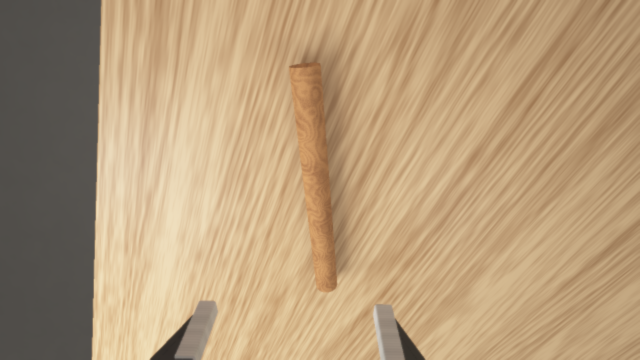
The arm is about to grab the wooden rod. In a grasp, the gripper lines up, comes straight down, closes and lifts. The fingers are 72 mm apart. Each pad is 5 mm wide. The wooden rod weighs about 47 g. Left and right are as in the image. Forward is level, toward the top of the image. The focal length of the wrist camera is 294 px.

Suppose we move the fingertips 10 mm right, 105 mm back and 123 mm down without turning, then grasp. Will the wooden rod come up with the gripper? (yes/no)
yes
